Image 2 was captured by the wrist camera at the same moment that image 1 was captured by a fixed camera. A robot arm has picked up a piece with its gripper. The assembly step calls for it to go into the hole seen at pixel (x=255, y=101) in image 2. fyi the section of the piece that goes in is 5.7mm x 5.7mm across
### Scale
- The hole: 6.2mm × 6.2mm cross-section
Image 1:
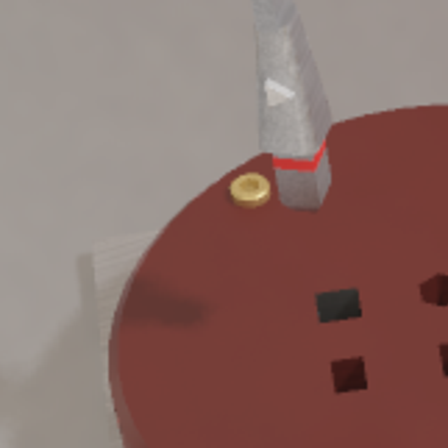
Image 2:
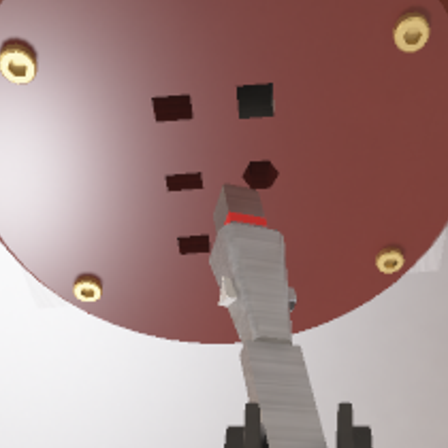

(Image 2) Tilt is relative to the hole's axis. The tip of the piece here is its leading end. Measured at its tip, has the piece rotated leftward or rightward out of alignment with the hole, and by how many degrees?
Leftward, 4°
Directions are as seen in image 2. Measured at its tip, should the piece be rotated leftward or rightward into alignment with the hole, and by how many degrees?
Rightward, 4°
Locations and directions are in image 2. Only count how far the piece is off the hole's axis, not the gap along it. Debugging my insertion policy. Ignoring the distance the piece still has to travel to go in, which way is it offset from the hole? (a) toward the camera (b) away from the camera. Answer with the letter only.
a
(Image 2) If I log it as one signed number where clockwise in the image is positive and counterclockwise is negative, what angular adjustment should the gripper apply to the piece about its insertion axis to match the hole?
-21°
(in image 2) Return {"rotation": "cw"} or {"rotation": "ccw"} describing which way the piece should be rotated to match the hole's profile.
{"rotation": "ccw"}
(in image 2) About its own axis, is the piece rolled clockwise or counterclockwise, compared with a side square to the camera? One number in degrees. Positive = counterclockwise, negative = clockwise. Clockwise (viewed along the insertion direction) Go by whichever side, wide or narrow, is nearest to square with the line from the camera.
-27
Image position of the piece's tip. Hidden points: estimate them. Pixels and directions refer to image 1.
[308, 203]
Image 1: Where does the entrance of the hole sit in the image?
[338, 305]
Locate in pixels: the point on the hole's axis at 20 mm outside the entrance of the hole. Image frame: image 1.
[321, 206]
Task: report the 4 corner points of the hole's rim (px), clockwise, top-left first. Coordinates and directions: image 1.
[314, 293], [357, 287], [362, 317], [319, 323]
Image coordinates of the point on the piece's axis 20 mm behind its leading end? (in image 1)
[288, 89]
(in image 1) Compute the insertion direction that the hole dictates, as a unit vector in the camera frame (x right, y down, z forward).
[-0.01, 0.68, 0.74]
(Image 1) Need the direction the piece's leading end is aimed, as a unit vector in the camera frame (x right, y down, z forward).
[0.01, 0.73, 0.69]
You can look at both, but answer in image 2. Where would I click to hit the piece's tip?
[233, 194]
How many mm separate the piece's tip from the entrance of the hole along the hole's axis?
26 mm
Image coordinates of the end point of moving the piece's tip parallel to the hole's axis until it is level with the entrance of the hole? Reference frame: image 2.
[221, 95]
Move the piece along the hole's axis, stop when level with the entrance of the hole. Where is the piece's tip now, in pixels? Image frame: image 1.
[331, 334]
